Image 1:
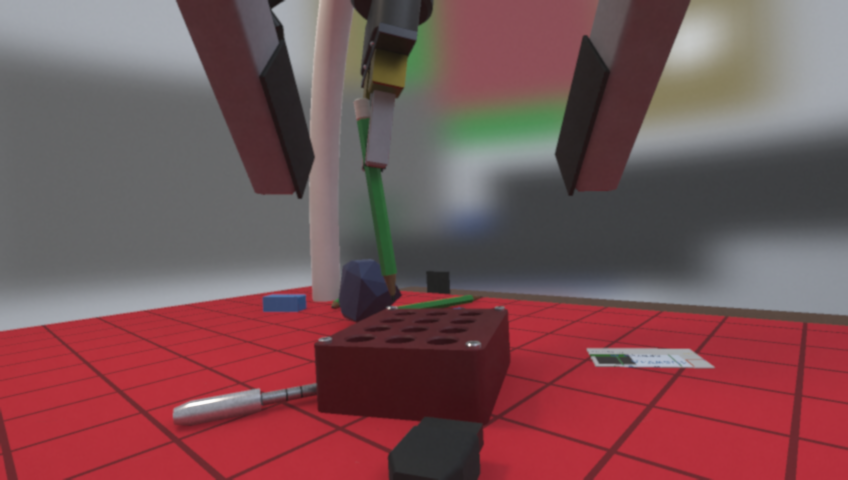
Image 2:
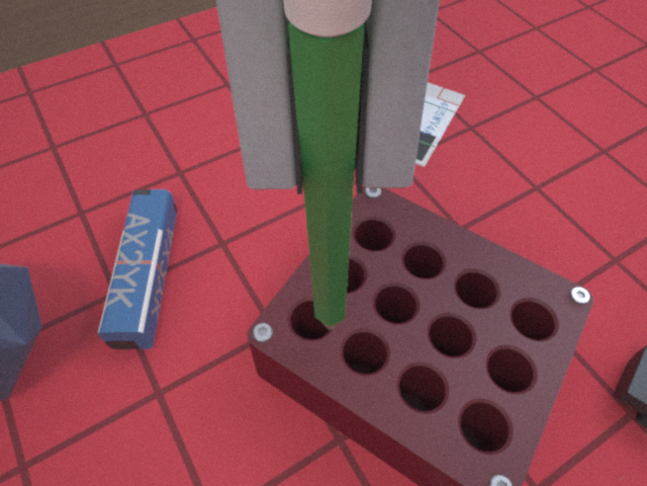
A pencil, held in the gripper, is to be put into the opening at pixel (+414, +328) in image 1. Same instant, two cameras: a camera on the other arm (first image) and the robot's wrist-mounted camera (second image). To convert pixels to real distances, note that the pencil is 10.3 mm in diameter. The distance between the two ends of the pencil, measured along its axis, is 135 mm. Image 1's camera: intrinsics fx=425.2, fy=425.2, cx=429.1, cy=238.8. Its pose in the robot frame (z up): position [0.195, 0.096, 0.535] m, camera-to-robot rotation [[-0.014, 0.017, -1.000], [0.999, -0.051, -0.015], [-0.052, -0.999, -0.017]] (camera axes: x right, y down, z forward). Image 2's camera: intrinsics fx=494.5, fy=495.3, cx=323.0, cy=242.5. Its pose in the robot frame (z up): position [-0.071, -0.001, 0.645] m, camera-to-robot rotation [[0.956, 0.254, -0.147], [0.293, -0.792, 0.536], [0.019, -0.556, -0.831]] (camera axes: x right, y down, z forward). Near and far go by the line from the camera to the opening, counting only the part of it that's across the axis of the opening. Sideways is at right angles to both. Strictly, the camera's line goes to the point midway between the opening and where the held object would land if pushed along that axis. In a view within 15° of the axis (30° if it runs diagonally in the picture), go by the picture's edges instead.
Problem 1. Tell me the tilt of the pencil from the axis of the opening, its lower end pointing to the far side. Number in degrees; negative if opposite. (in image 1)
-1
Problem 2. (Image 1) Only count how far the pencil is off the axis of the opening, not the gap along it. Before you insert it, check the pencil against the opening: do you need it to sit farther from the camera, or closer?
Closer
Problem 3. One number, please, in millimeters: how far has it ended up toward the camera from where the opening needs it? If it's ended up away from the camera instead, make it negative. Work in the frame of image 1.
-42.2 mm
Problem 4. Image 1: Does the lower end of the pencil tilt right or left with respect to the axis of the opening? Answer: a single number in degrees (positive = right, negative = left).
6
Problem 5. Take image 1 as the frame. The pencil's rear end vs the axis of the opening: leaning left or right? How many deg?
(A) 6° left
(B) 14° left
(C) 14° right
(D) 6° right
A
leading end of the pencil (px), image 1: (393, 301)
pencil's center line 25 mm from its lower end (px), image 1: (387, 264)
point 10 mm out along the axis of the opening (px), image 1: (413, 311)
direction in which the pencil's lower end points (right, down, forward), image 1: [0.16, 0.99, 0.01]
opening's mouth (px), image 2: (451, 334)
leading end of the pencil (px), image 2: (330, 329)
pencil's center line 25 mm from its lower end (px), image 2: (330, 302)
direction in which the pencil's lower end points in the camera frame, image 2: [0.02, 0.47, 0.88]
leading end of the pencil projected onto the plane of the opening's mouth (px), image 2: (329, 340)
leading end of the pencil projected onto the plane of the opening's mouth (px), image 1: (394, 315)
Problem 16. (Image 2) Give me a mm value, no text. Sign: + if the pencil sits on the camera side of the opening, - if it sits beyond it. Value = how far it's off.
18.2
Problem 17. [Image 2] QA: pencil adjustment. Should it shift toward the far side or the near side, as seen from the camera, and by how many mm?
Far side, 18.2 mm
